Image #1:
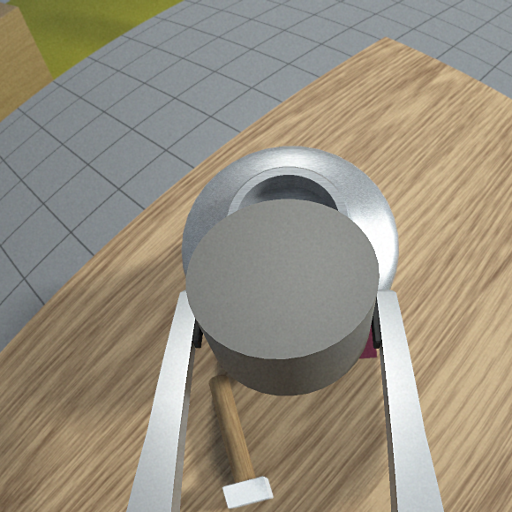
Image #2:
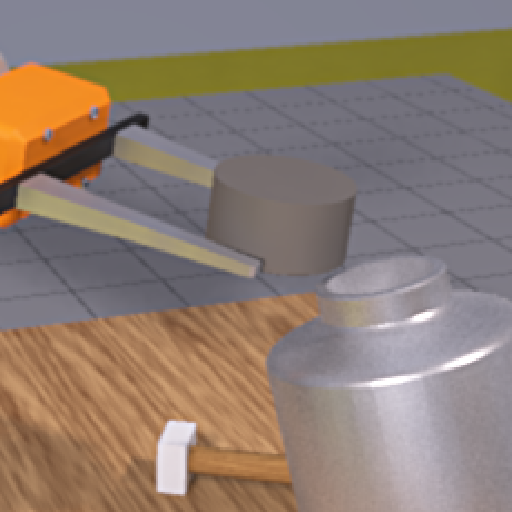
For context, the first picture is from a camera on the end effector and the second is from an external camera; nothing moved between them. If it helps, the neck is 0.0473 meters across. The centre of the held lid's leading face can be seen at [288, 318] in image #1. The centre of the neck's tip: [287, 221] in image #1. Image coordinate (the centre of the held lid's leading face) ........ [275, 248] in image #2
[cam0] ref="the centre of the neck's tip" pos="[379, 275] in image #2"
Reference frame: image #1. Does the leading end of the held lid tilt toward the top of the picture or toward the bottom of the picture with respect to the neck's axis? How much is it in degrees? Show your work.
Leading end at [288, 318]
20 mm back along its center line: [283, 284]
If it were straight, that would be at [285, 308]
The difference has a component of 25.2 px toward the top of the picture
At about 3.54 px/mm, that's 25.2 / 3.54 = 7.1 mm
Its back end leans asin(7.1 / 20) = 21° that way, so its leading end points toward the bottom of the picture
So: 21 degrees down
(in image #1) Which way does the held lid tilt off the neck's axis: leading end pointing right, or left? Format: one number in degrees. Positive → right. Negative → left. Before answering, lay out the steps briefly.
Leading end at [288, 318]
20 mm back along its center line: [283, 284]
If it were straight, that would be at [285, 308]
The difference has a component of 2.8 px left
At about 3.61 px/mm, that's 2.8 / 3.61 = 0.8 mm
Its back end leans asin(0.8 / 20) = 2° that way, so its leading end points right
So: 2
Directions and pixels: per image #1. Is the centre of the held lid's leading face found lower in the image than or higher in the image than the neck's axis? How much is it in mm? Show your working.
Leading end at [288, 318], neck at [287, 221]
Gap along the axis ≈ 13.9 mm
Pushed straight on, it lands at [289, 324]
Its miss has a component of 103.6 px toward the bottom of the picture
Scale that way ≈ 2.7 px/mm
Offset = 103.6 / 2.7 = 38.4 mm
So: 38.4 mm lower
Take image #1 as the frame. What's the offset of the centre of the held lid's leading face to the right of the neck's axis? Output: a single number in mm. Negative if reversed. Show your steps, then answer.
Leading end at [288, 318], neck at [287, 221]
Gap along the axis ≈ 13.9 mm
Pushed straight on, it lands at [289, 324]
Its miss has a component of 3.0 px right
Scale that way ≈ 2.79 px/mm
Offset = 3.0 / 2.79 = 1.1 mm
So: 1.1
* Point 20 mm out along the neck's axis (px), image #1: [285, 199]
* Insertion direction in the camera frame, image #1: [0.01, 0.14, 0.99]
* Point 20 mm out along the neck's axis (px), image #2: [368, 222]
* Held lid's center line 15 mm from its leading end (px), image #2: [281, 210]
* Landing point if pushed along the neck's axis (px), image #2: [283, 283]
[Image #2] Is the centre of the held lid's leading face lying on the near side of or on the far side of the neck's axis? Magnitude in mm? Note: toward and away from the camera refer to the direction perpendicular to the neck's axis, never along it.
16.6 mm to the far side
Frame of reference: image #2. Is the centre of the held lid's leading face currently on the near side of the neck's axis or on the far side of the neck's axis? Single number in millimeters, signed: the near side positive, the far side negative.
-16.6
